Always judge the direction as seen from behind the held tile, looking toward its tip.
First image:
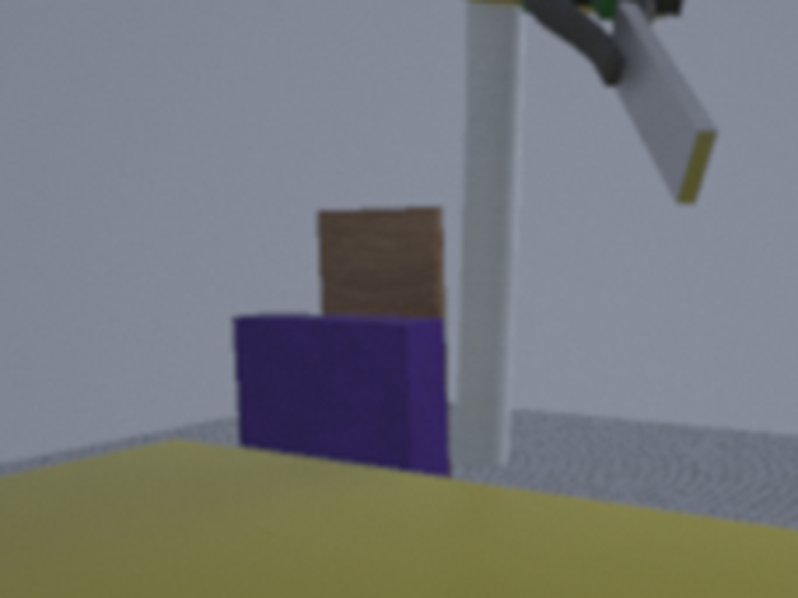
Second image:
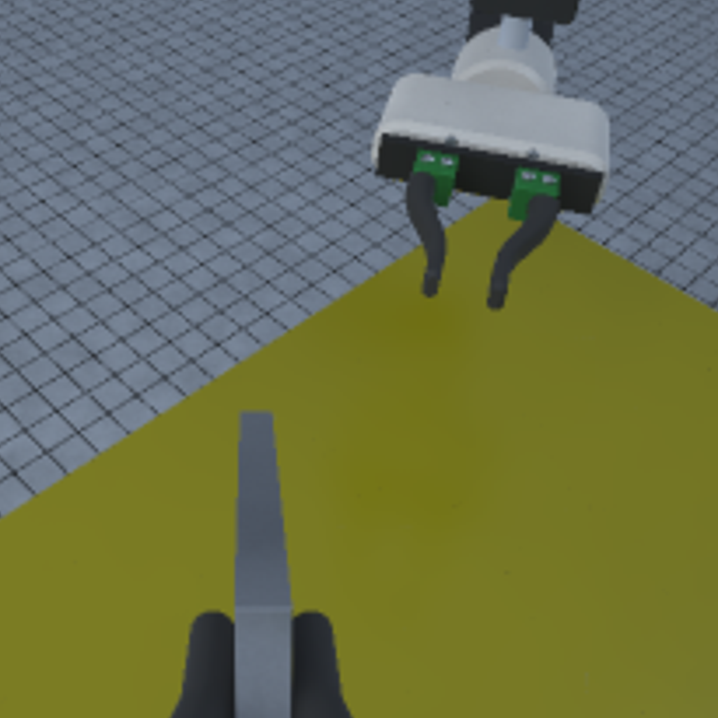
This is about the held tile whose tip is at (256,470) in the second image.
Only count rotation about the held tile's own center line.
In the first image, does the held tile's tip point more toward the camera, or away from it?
Toward

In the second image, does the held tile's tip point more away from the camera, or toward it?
Away
